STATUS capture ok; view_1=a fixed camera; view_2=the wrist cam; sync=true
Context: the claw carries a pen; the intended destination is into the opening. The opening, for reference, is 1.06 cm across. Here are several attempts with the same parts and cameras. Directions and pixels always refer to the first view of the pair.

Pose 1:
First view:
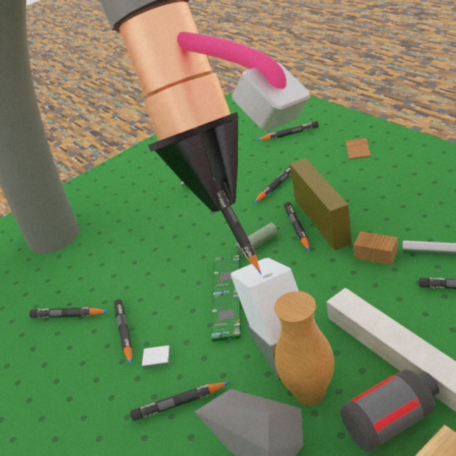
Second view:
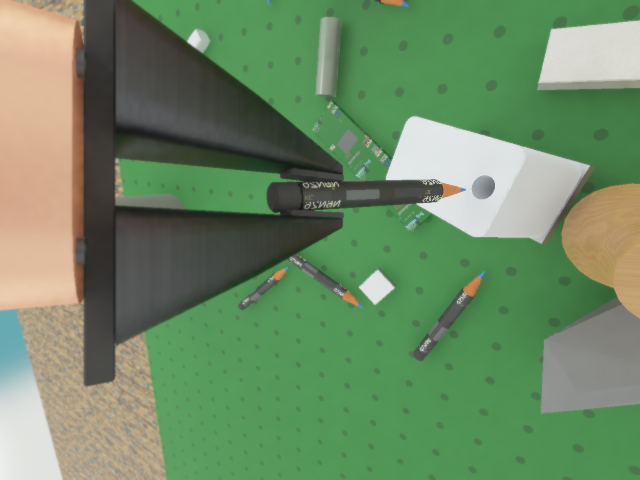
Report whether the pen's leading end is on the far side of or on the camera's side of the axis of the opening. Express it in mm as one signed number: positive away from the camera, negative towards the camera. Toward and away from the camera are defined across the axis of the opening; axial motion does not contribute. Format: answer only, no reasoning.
5.7
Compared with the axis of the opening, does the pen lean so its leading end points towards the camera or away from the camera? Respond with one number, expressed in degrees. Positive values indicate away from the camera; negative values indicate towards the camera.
0

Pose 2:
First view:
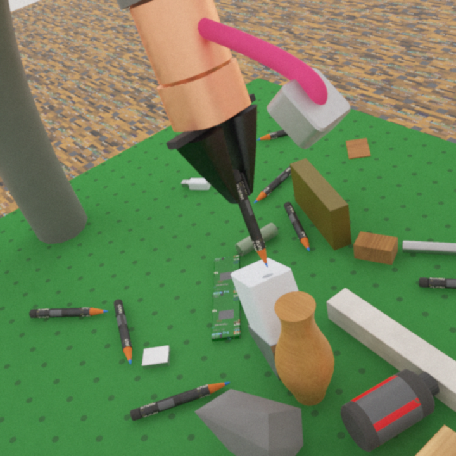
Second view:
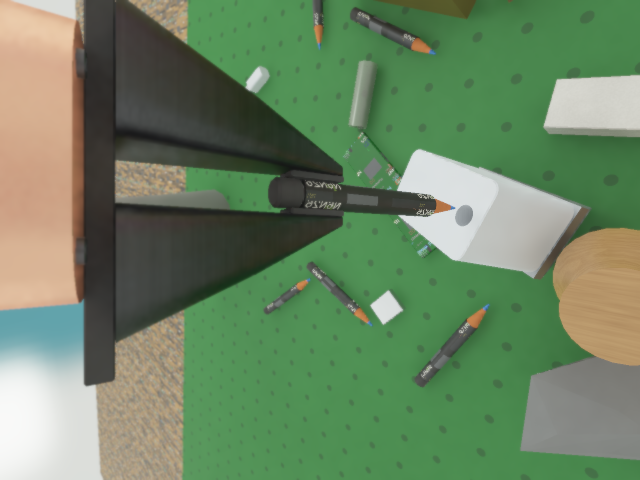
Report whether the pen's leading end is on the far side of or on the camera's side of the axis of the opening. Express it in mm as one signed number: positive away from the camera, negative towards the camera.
1.1
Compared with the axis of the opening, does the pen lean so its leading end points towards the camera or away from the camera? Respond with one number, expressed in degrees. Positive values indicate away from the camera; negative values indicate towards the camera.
12

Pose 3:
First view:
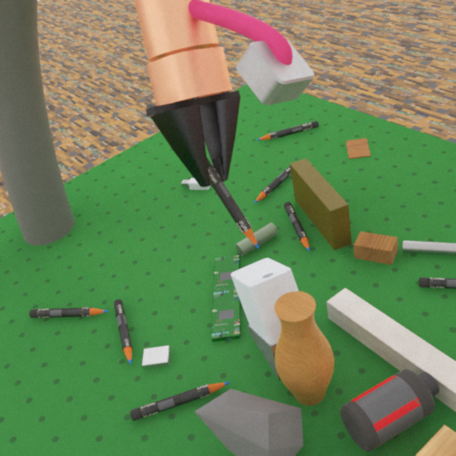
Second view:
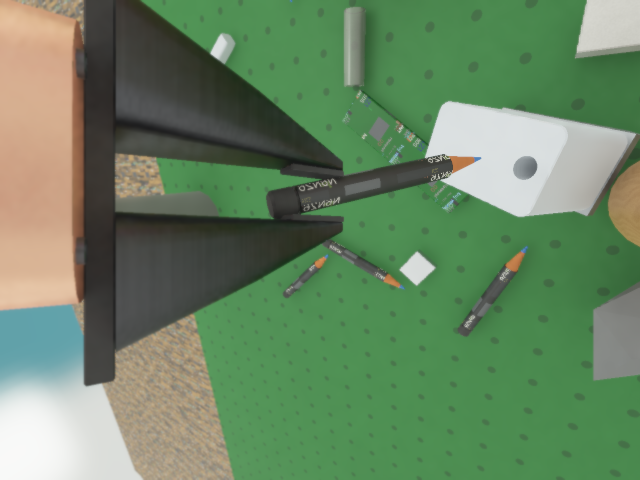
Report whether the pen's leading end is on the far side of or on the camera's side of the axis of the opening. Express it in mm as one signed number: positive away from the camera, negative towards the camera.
6.4
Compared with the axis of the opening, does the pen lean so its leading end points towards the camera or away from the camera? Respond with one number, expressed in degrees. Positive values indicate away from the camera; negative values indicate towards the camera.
0

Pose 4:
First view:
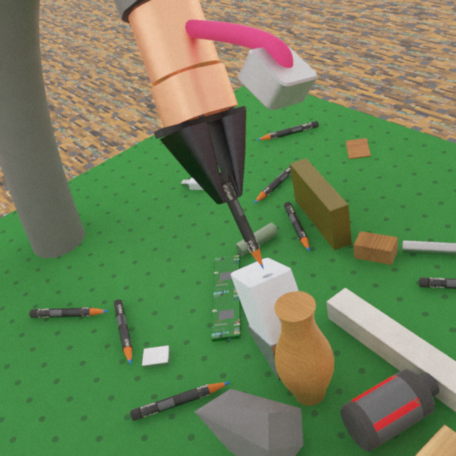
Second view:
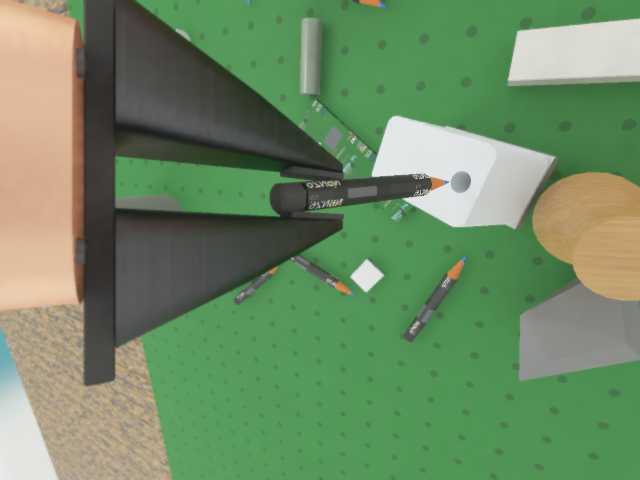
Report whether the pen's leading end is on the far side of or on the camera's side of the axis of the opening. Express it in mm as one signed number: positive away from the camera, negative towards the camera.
1.9
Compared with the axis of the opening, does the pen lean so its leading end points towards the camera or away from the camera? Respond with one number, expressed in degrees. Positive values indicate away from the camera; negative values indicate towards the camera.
4
